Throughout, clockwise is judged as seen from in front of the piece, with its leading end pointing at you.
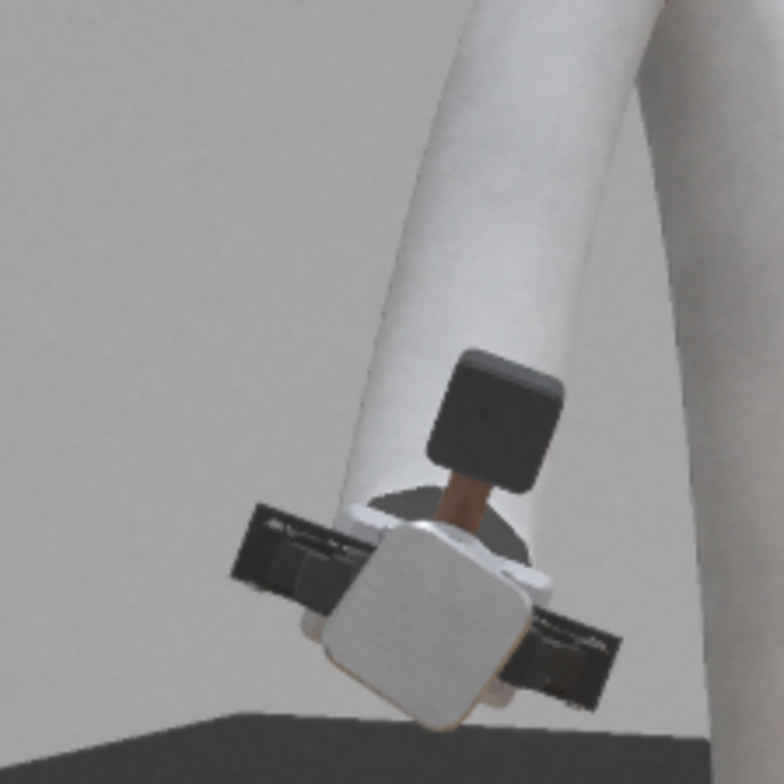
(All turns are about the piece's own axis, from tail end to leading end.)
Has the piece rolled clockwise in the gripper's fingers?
yes
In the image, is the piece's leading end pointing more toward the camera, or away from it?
toward
